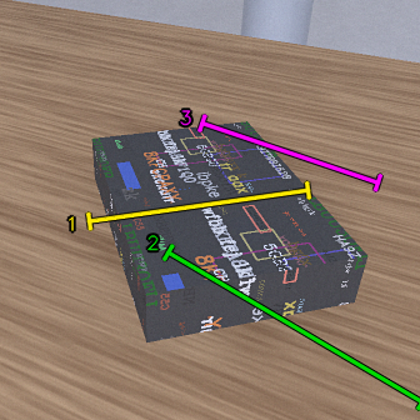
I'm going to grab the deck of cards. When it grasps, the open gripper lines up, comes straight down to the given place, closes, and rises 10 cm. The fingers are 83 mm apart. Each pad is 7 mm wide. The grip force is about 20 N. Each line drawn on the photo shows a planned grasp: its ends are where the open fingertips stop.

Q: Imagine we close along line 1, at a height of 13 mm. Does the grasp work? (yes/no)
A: yes
